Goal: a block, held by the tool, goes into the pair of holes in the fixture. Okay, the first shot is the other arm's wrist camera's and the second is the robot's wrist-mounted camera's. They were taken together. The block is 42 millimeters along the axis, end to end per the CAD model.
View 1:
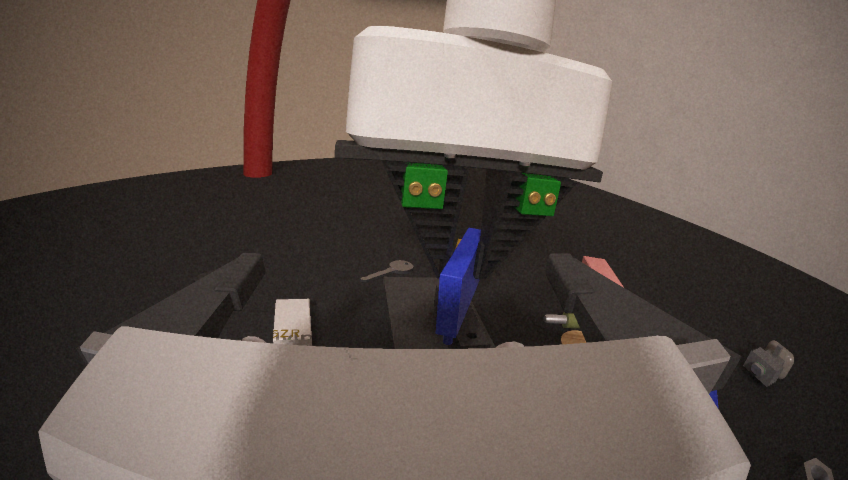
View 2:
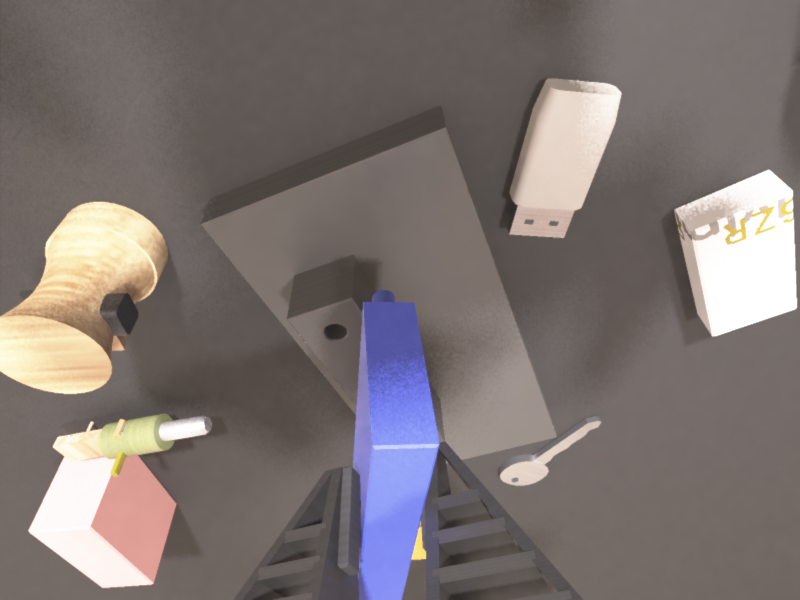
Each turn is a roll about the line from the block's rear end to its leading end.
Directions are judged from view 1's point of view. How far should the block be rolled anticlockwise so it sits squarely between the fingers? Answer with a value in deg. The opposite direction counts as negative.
27

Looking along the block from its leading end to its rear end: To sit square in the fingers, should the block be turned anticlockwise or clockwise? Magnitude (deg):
27° clockwise

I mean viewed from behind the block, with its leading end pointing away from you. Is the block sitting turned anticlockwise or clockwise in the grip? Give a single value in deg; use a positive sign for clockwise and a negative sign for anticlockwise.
27
